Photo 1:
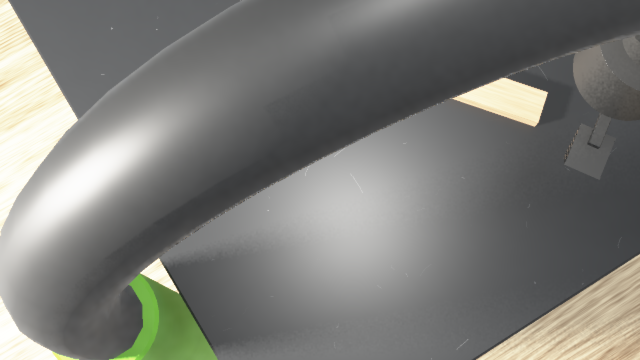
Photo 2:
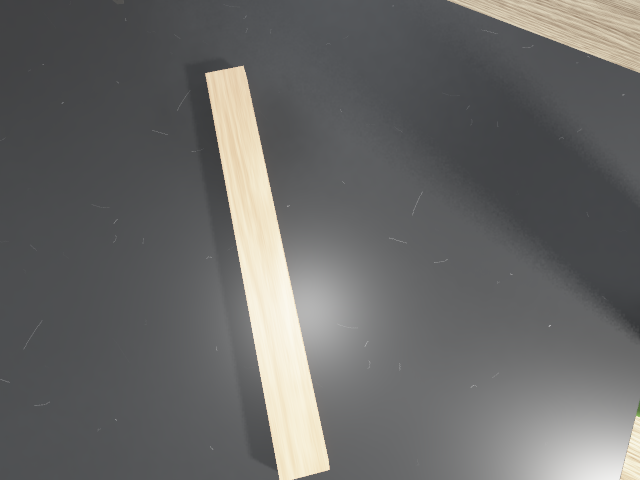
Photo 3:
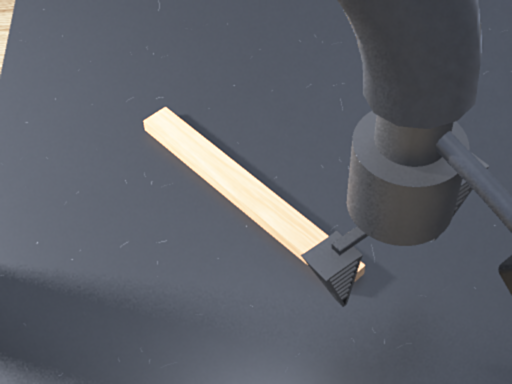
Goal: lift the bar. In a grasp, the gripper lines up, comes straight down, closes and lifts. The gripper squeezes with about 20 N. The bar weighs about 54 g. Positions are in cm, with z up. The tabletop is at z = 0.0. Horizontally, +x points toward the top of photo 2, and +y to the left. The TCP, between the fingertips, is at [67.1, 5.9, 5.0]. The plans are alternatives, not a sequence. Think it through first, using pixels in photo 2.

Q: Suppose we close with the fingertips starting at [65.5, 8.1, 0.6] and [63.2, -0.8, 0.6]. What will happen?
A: Open fingertips: [184, 62] and [305, 89]
Their height above the table: 0.6 cm
Way in: clear.
The fingers overlap it by 0.7 cm from their tips.
They meet a corner or a slope.
That's too steep for friction to hold.
Answer: It slips out as the fingers close.

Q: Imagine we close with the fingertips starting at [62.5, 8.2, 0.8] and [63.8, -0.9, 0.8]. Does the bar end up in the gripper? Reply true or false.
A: Open fingertips: [178, 95] and [306, 80]
Their height above the table: 0.8 cm
Way in: clear.
The fingers overlap it by 0.5 cm from their tips.
Width at the pads: 2.7 cm
Once gripped, the pads press on it head-on.
Weight: about 54 g
Center of mass: [260, 248], 11.9 cm horizontally from the middle of where it's gripped
The pads can hold that.
Answer: true
